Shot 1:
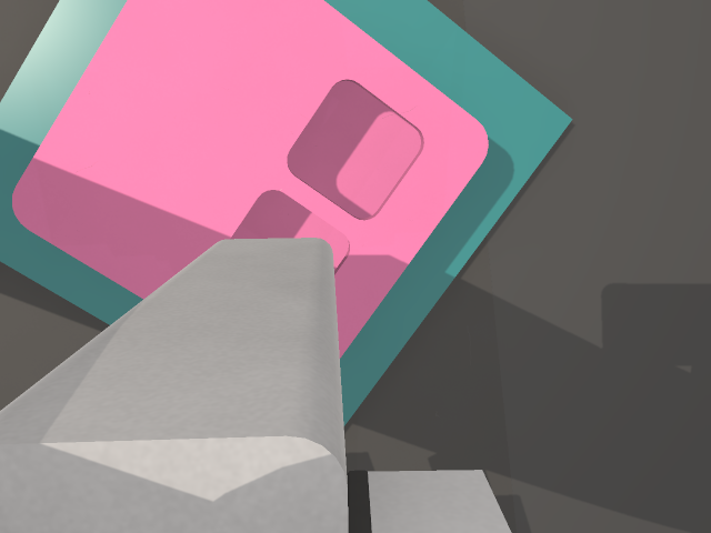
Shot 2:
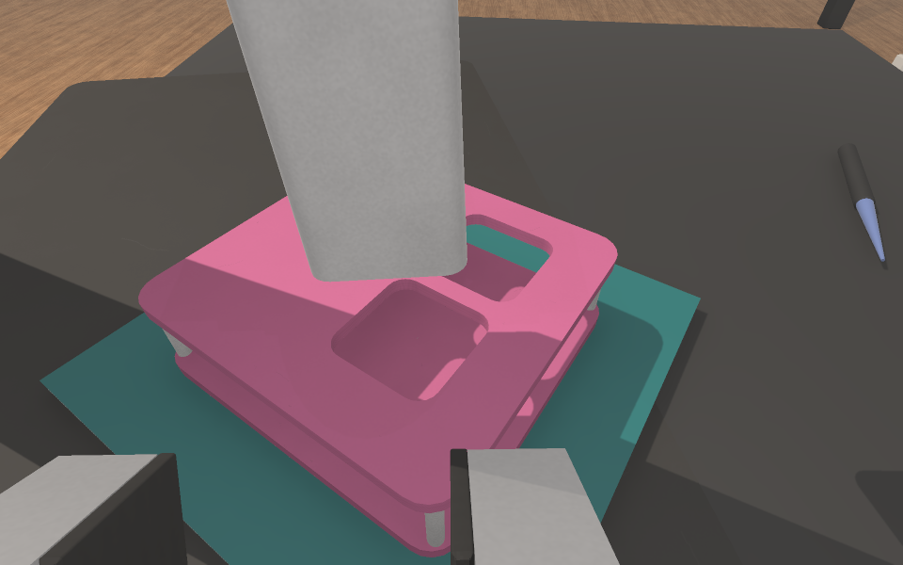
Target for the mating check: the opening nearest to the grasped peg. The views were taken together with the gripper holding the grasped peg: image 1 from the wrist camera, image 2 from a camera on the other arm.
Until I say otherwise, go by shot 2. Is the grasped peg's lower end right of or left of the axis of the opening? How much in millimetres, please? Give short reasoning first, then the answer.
Leading end at x=392, y=230, opening at x=411, y=333
Gap along the axis ≈ 41.6 mm
Pushed straight in, it lands at x=403, y=341
Its miss has a component of 8.6 px left
Scale that way ≈ 3.36 px/mm
Offset = 8.6 / 3.36 = 2.6 mm
Answer: left, 2.6 mm

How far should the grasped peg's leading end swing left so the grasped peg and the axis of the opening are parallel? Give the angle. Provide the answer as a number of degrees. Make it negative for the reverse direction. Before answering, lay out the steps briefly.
Leading end at x=392, y=230
30 mm back along its center line: x=373, y=108
If it were straight, that would be at x=381, y=110
The difference has a component of 7.8 px left
At about 5.09 px/mm, that's 7.8 / 5.09 = 1.5 mm
Its rear end leans asin(1.5 / 30) = 3° that way, so its leading end points right
Answer: 3

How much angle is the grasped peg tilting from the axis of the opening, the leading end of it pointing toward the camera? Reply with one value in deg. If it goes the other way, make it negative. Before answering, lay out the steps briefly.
If it were straight, the grasped peg would be seen about 52° from end-on
It's seen about 55° from end-on
Its rear end leans 55 - 52 = 3° away from the camera, so its leading end points toward the camera
Answer: 3

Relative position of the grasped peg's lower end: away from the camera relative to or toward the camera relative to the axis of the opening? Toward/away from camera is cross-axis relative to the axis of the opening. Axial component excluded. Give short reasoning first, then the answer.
Leading end at x=392, y=230, opening at x=411, y=333
Gap along the axis ≈ 41.6 mm
Pushed straight in, it lands at x=403, y=341
Its miss has a component of 7.9 px toward the camera
Scale that way ≈ 2.58 px/mm
Offset = 7.9 / 2.58 = 3.1 mm
Answer: toward

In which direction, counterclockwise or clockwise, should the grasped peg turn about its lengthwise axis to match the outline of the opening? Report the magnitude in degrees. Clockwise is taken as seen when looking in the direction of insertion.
clockwise, 36°

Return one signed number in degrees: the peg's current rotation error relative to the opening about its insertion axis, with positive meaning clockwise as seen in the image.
-36

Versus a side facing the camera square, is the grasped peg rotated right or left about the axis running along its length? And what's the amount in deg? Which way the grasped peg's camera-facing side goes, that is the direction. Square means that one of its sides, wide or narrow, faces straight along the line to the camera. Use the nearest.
left, 9°
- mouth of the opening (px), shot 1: x=283, y=257
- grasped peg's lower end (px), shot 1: x=273, y=298
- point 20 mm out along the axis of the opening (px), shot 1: x=282, y=269
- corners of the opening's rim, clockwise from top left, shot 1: x=268, y=182, x=357, y=243, x=297, y=327, x=208, y=271
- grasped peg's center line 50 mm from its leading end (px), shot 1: x=251, y=357
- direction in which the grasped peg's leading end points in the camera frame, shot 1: [-0.04, -0.20, 0.98]
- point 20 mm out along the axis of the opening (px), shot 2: x=407, y=285
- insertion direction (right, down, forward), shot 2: [-0.01, 0.72, 0.69]
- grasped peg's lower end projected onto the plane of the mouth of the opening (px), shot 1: x=277, y=266

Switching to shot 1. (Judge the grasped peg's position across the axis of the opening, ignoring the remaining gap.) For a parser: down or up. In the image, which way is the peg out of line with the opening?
down

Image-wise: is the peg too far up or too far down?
Too far down
